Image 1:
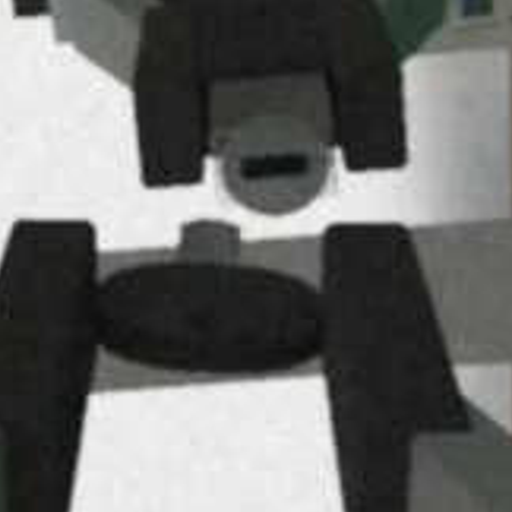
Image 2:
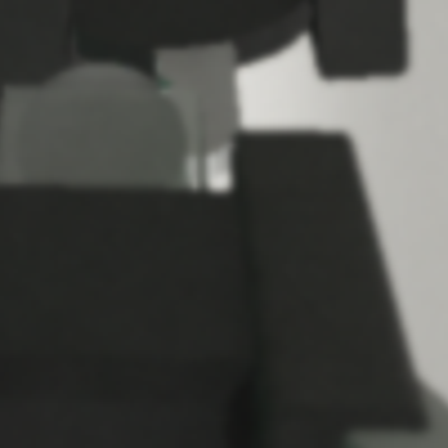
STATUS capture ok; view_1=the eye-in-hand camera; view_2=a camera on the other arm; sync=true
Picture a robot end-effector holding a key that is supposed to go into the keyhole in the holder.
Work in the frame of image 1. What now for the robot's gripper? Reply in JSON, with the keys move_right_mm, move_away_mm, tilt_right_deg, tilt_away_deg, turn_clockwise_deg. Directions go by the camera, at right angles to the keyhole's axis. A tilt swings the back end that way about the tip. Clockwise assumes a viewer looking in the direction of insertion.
{"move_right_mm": 8.0, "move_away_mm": -4.7, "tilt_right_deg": 0, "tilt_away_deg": 7, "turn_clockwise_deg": -8}

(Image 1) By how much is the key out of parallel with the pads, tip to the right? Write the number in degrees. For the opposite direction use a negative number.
0.2
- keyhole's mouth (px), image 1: (274, 166)
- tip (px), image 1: (210, 226)
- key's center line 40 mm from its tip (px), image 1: (208, 351)
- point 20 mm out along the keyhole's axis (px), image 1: (281, 232)
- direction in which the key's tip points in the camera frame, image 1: [0.01, -0.12, 0.99]
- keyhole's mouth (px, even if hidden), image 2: (101, 146)
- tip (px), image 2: (202, 168)
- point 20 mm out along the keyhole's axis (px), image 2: (103, 54)
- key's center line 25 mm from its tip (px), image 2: (191, 27)
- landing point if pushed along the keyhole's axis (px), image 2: (205, 202)
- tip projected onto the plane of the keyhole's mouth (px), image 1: (211, 205)
